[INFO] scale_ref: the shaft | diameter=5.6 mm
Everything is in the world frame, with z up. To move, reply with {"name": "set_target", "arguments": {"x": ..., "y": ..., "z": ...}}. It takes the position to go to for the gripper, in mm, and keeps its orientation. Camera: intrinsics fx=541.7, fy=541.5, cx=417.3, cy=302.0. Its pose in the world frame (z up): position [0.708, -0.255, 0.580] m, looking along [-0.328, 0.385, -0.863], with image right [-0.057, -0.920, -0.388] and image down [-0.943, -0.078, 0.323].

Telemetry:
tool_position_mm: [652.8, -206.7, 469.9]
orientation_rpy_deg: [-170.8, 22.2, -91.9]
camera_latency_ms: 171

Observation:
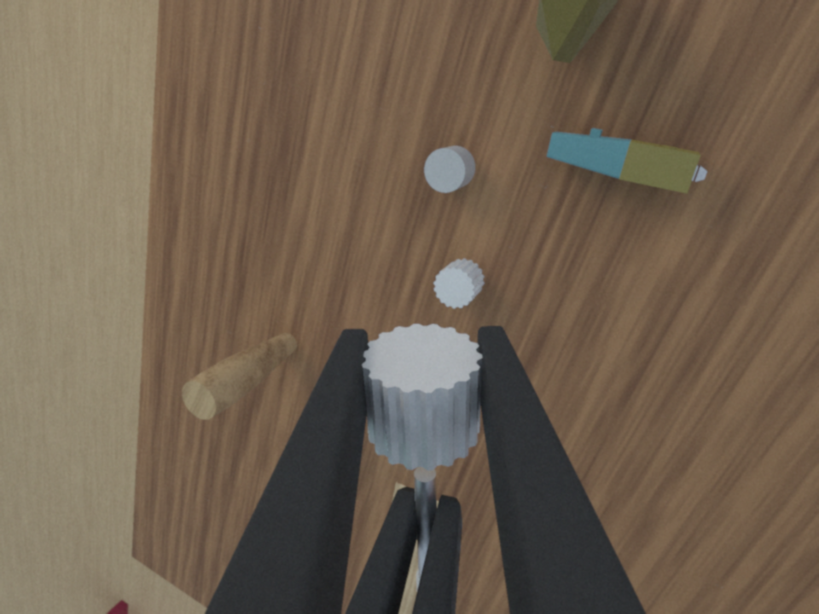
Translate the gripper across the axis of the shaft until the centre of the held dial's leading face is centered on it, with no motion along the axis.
{"name": "set_target", "arguments": {"x": 652.8, "y": -206.7, "z": 469.9}}
